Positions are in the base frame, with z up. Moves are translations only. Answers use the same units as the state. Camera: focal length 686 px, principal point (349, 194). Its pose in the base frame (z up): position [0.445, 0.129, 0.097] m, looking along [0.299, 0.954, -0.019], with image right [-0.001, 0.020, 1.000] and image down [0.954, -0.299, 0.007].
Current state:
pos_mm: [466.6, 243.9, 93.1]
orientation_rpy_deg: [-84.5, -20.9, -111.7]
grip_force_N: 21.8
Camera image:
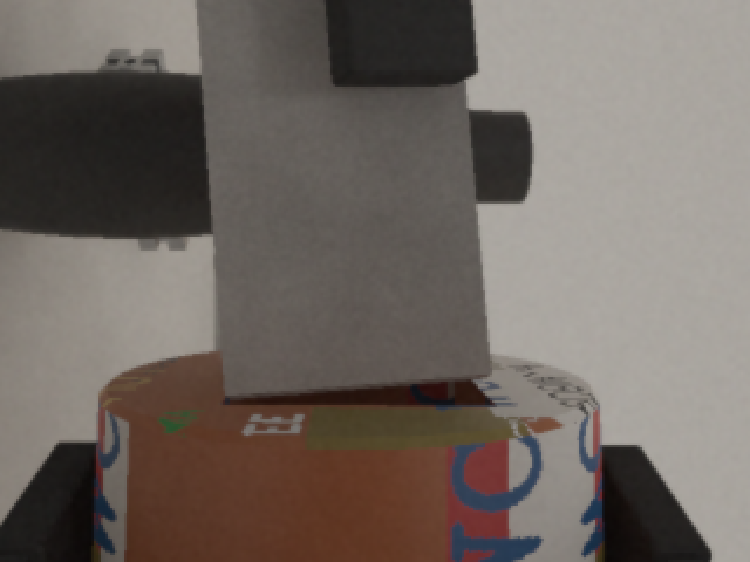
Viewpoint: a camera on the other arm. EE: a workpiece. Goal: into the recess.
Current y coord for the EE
243.9 mm
